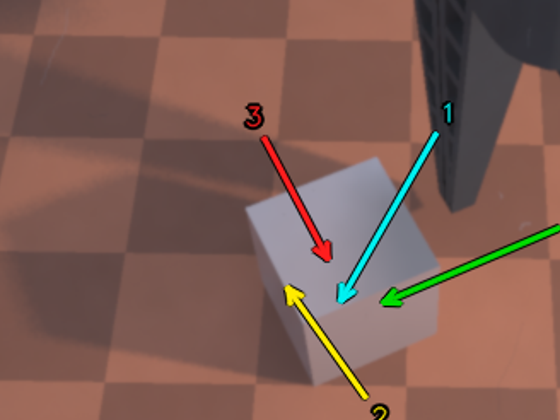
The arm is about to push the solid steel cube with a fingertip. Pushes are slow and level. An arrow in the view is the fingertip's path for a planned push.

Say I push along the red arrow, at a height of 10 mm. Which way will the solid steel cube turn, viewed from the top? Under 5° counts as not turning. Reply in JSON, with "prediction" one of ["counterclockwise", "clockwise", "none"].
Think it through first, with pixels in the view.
The push goes from (264, 138) to (327, 258).
In the view, it goes mostly down.
The center of mass is at (345, 273). Projected to the push's height, it's at (346, 291).
The push's line passes through the center of mass.
Pushing down, through the center of mass, slides it with almost no turn.
Answer: {"prediction": "none"}
